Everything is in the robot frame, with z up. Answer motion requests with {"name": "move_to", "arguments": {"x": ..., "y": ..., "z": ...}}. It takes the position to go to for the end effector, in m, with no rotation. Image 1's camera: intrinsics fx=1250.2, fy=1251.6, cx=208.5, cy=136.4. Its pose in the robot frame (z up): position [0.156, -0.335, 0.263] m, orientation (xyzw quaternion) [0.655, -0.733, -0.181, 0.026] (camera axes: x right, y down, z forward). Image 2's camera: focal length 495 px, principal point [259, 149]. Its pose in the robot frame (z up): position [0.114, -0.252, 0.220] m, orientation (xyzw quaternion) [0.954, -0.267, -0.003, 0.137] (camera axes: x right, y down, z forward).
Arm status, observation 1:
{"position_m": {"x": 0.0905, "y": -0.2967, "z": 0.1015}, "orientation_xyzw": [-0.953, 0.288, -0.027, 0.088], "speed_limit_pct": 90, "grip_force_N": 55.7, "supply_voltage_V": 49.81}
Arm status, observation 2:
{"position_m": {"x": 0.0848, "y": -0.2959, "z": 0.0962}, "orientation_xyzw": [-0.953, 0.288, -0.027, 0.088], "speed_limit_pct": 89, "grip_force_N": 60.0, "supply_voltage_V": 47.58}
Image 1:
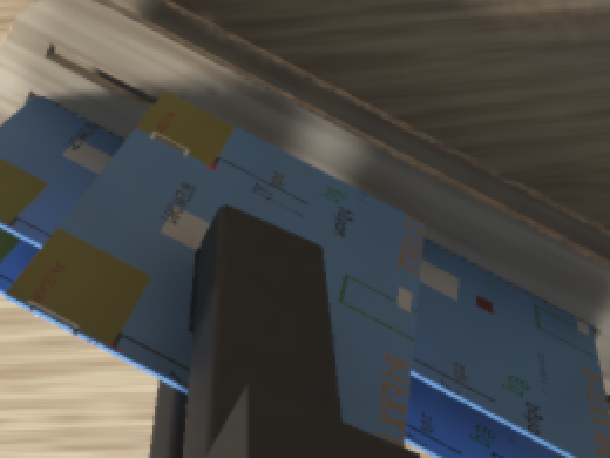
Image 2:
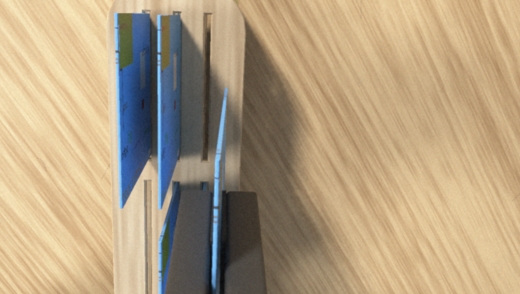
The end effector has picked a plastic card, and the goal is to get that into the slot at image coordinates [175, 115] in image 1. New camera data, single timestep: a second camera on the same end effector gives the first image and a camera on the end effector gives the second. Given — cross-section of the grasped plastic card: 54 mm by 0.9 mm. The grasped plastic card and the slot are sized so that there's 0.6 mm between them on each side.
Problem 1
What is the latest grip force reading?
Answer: 60.0 N
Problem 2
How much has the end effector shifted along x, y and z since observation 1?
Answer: {"x": -0.0057, "y": 0.0008, "z": -0.0053}
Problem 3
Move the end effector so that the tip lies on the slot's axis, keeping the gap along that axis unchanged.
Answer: {"name": "move_to", "arguments": {"x": 0.0921, "y": -0.2718, "z": 0.0962}}
